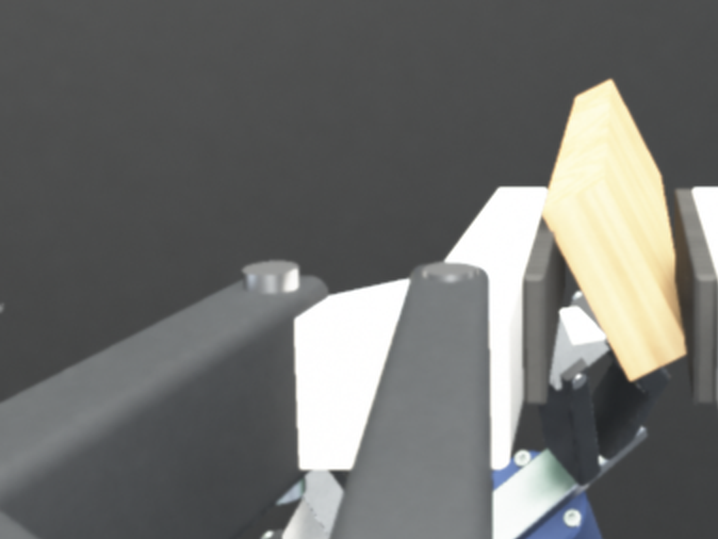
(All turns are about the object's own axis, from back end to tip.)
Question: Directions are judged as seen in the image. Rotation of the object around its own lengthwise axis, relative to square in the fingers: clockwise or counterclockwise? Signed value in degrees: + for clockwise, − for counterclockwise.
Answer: -27

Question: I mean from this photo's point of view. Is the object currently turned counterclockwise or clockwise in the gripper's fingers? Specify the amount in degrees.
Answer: Counterclockwise, 27°

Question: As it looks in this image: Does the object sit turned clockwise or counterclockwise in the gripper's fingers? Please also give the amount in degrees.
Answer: Counterclockwise, 27°

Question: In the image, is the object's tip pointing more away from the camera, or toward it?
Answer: Away
